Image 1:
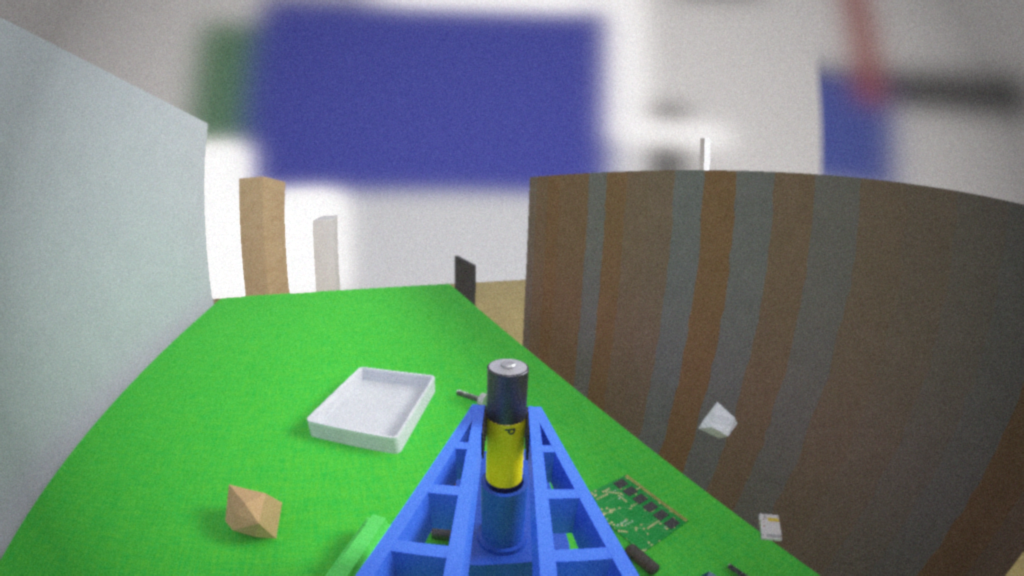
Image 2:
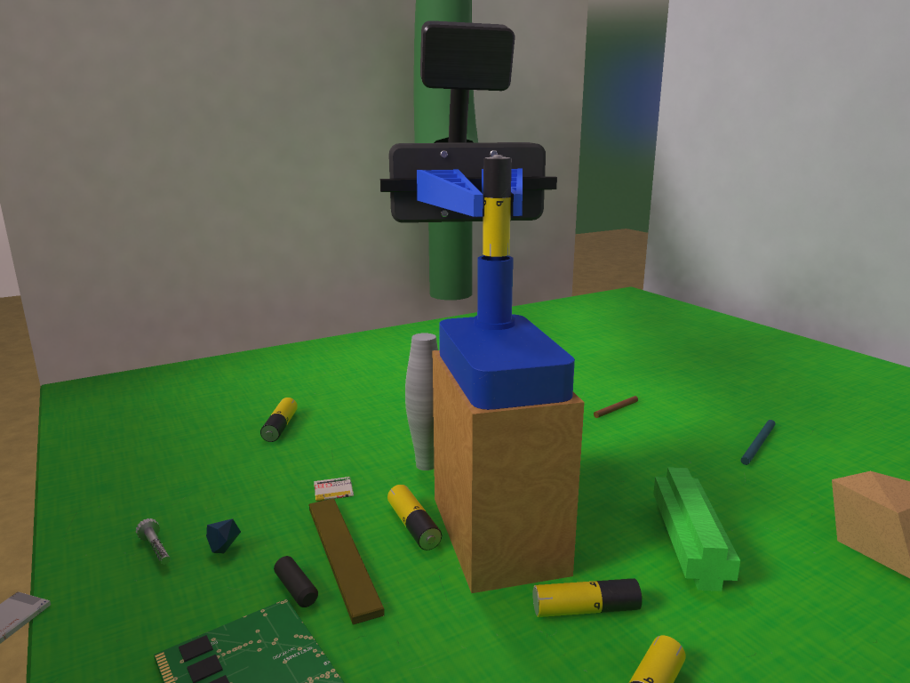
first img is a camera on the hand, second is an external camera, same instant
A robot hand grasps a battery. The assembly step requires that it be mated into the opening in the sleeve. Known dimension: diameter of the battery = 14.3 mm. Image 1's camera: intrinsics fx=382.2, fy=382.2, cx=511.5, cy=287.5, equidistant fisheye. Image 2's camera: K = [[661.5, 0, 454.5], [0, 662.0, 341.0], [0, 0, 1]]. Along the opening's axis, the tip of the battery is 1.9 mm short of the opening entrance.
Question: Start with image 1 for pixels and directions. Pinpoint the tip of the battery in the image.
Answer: [504, 477]

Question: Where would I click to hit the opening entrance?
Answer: [504, 481]

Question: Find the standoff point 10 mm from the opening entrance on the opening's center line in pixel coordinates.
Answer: [505, 462]

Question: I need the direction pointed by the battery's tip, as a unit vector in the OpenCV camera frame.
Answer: [-0.04, 0.97, 0.23]

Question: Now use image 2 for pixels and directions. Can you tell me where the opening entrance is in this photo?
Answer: [495, 258]

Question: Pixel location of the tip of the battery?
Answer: [496, 254]

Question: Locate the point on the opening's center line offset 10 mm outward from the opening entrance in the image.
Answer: [495, 239]

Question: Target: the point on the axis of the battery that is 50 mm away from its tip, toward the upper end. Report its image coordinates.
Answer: [497, 157]

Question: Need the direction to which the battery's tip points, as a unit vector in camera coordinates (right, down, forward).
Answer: [0.00, 0.95, 0.32]

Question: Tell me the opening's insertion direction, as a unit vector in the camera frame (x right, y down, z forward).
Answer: [0.00, 0.95, 0.32]

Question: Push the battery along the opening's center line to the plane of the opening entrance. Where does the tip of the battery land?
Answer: [496, 258]

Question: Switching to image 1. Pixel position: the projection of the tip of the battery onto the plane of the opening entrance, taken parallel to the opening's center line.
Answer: [503, 480]
